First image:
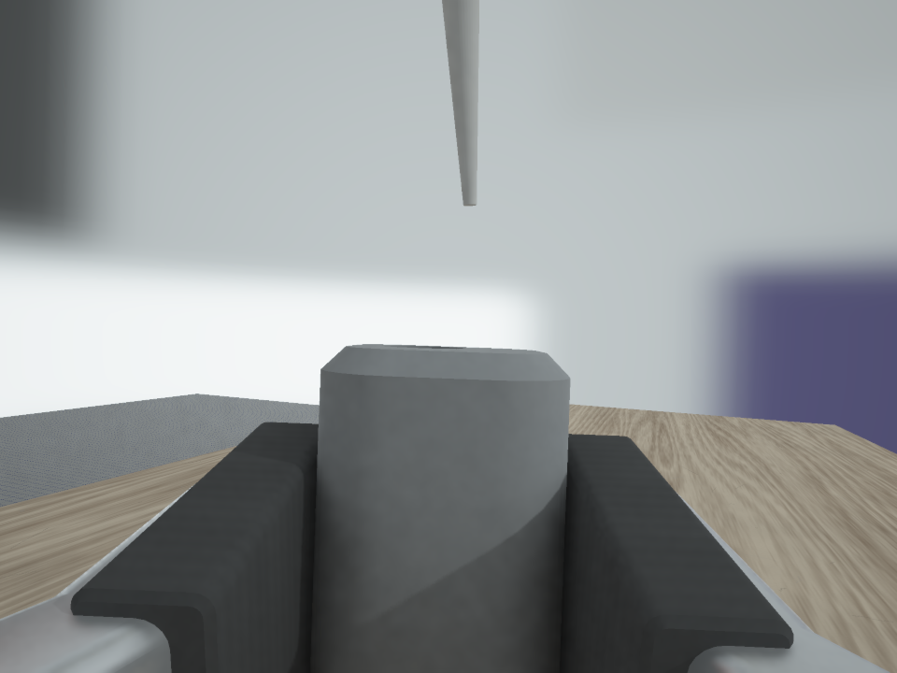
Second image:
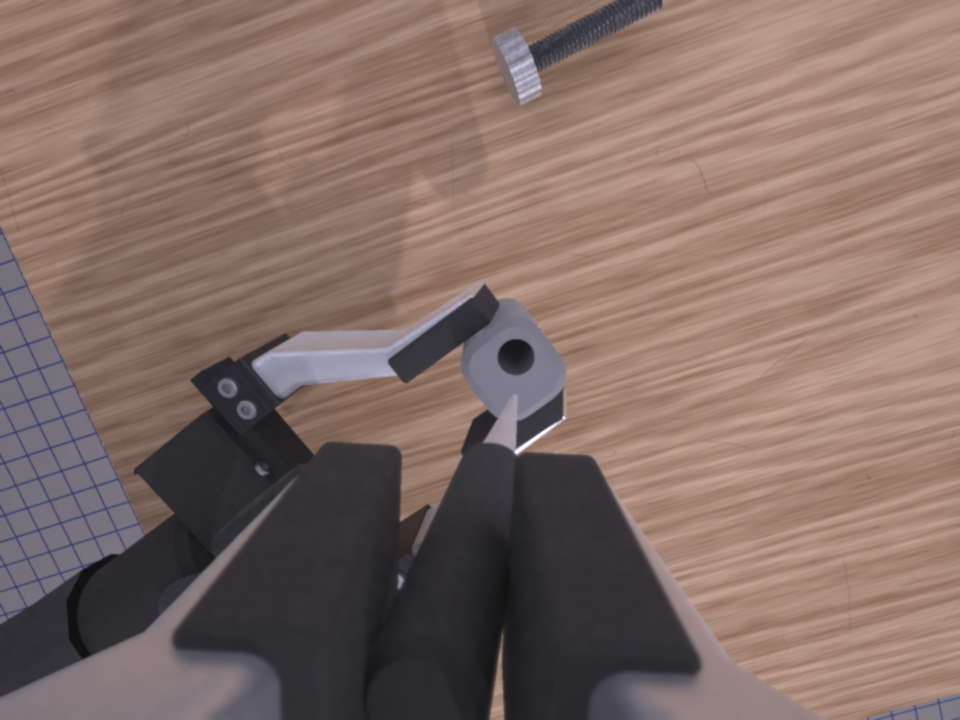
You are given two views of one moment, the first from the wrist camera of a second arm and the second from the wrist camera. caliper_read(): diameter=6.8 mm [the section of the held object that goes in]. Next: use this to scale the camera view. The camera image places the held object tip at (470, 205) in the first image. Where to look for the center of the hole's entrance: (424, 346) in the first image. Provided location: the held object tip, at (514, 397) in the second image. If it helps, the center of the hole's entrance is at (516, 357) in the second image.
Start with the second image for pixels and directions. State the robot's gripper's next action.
Tilt the held object's back end 7° to the right, pivoting on its tip. Shift the held object 1.1 mm to the right and 6.4 mm toward the top of the picture. Then slide it straight in.
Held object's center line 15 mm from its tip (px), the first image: (462, 49)
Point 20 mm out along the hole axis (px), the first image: (430, 164)
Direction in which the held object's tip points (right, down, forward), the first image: [0.05, 0.99, 0.10]
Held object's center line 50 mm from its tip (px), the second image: (488, 482)
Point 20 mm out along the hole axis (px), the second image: (521, 374)
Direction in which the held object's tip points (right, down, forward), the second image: [0.13, -0.18, 0.97]
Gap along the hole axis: 14.5 mm
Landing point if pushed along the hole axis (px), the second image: (511, 382)
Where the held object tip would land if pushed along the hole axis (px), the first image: (464, 349)
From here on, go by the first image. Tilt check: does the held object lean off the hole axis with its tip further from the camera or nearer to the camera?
Further
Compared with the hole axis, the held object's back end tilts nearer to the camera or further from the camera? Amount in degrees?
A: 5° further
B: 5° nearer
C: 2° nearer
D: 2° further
B
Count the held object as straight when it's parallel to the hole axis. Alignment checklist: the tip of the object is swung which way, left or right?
right
